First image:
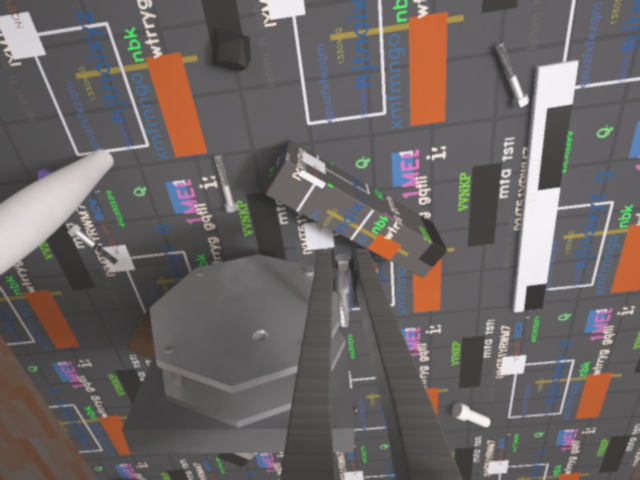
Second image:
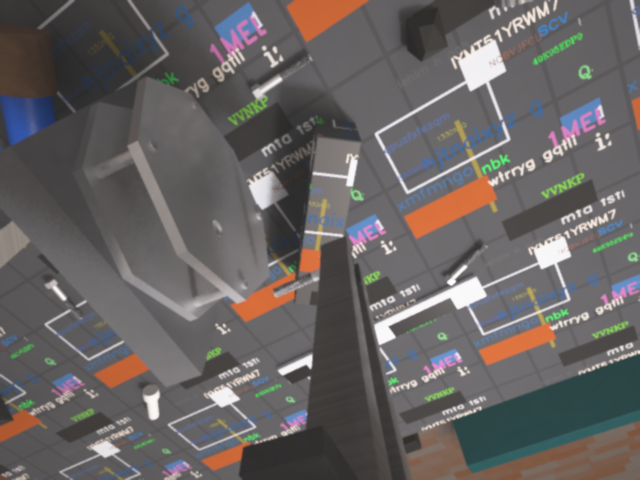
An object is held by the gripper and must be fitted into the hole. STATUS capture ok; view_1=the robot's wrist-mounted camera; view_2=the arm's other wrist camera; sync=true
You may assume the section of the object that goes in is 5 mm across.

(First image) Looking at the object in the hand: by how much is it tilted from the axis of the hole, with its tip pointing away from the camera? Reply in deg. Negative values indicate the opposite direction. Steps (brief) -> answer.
If it were straight, the object would be seen about 49° from end-on
It's seen about 50° from end-on
Its back end leans 50 - 49 = 1° away from the camera, so its tip points towards the camera
Final answer: -1
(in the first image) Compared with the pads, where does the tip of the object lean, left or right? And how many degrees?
right, 3 degrees
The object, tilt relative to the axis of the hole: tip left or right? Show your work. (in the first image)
Tip at (343, 324)
30 mm back along its center line: (343, 275)
If it were straight, that would be at (345, 275)
The difference has a component of 2.2 px left
At about 2.11 px/mm, that's 2.2 / 2.11 = 1.0 mm
Its back end leans asin(1.0 / 30) = 2° that way, so its tip points right
Final answer: right
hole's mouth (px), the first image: (260, 335)
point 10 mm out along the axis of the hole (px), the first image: (258, 320)
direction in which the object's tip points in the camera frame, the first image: [0.05, 0.87, 0.49]
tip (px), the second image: (275, 292)
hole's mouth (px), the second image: (217, 228)
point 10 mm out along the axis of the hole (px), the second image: (237, 220)
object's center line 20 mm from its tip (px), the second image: (311, 277)
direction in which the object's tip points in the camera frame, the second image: [-0.89, 0.40, 0.21]
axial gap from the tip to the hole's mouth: 6.2 mm
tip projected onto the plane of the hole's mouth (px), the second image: (263, 297)
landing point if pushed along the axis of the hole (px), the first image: (343, 333)
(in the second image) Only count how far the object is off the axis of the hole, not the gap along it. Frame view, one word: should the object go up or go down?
up
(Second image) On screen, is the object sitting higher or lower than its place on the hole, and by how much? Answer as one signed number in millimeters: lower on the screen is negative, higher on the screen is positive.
-37.3 mm
